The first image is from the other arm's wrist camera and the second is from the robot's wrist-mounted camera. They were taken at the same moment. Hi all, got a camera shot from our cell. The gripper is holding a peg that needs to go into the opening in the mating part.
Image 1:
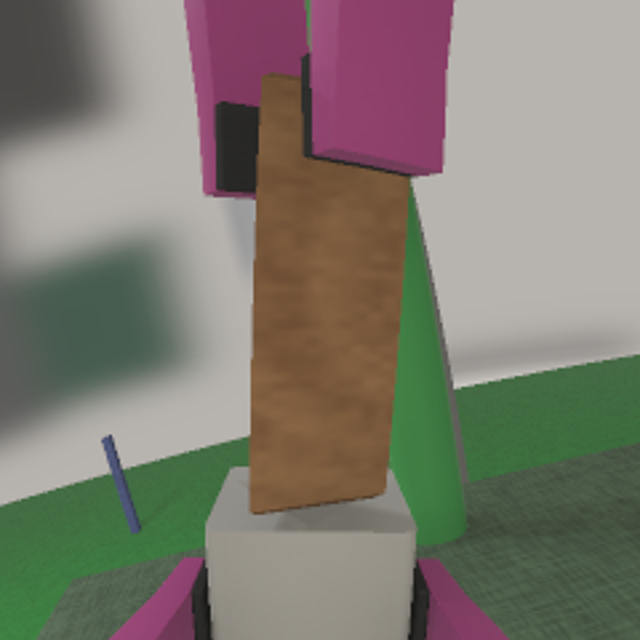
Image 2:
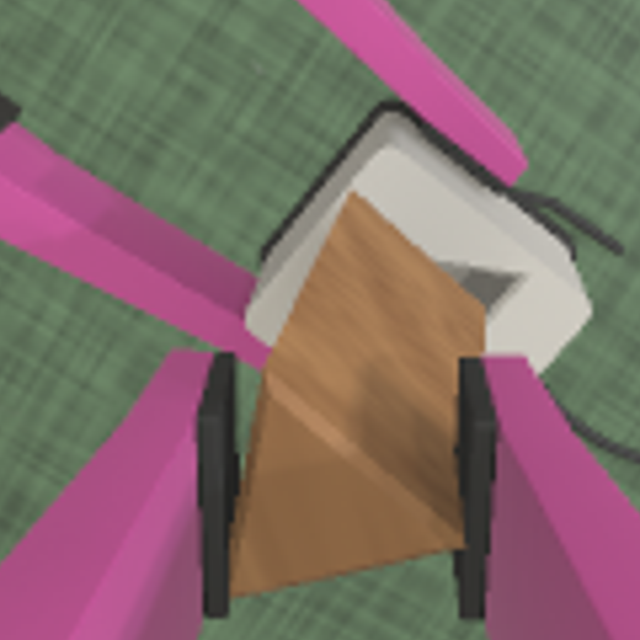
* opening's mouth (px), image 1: [310, 494]
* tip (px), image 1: [301, 493]
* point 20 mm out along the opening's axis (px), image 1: [311, 396]
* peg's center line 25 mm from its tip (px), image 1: [307, 362]
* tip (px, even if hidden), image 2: [385, 282]
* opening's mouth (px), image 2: [417, 315]
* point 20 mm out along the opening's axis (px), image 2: [418, 363]
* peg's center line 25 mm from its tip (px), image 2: [368, 340]
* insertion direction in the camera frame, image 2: [0.03, -0.32, 0.95]
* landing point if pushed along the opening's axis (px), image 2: [385, 277]
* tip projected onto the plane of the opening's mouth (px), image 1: [301, 506]
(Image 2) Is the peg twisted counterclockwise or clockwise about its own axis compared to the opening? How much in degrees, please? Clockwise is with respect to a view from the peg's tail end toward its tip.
clockwise, 34°
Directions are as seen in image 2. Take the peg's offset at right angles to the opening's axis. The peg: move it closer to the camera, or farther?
Farther
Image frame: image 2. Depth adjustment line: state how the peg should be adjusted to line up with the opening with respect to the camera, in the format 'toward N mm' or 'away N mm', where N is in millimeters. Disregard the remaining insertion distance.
away 6.2 mm
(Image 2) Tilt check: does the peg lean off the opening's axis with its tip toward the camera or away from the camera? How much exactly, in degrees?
0°
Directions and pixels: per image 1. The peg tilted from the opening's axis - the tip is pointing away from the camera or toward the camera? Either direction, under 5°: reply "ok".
ok
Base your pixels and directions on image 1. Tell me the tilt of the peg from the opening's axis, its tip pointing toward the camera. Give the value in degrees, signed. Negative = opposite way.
-3
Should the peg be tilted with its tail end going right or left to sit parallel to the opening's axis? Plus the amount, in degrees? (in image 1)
left, 2°
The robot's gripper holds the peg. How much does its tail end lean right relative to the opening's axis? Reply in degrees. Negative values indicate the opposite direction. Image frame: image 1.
2
